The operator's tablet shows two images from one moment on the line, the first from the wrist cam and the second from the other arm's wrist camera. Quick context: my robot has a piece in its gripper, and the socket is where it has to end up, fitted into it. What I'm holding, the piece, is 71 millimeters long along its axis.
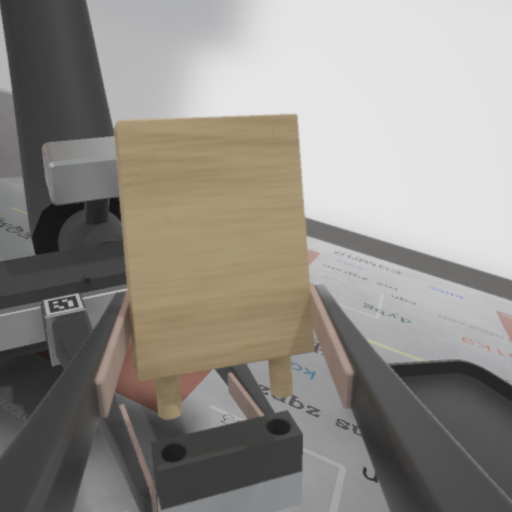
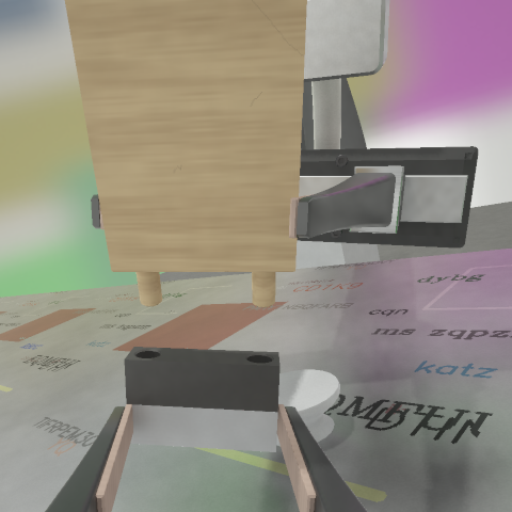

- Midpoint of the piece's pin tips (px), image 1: [227, 404]
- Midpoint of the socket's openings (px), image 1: [227, 438]
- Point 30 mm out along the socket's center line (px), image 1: [224, 339]
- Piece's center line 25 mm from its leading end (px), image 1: [220, 305]
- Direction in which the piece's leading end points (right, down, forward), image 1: [0.08, 1.00, 0.04]
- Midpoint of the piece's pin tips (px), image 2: [206, 302]
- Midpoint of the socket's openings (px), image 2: [203, 355]
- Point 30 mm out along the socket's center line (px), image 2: [203, 239]
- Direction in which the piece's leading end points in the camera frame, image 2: [0.06, 0.85, 0.52]
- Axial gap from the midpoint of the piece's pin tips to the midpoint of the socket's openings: 13.4 mm
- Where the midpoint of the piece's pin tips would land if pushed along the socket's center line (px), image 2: [206, 351]
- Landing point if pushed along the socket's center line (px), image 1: [229, 447]
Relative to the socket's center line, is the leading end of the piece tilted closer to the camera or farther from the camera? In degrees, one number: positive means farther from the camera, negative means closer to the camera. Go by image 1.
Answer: -15
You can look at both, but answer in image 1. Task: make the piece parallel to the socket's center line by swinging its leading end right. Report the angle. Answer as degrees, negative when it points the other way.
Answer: -3
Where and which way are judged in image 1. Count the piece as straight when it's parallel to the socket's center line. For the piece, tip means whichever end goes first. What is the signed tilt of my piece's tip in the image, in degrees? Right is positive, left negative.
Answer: 3°
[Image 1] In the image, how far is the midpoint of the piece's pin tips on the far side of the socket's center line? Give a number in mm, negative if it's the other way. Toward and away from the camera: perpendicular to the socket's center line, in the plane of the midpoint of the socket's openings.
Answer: -3.4
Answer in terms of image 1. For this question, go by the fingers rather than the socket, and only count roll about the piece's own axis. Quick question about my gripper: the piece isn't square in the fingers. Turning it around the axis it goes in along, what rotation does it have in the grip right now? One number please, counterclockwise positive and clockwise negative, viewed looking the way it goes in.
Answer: 15°
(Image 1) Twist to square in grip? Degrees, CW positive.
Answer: +15°
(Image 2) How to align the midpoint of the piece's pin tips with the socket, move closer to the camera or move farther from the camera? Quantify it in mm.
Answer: 3.2 mm closer
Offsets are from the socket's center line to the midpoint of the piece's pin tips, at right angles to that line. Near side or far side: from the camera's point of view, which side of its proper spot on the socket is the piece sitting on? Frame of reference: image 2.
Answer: Far side
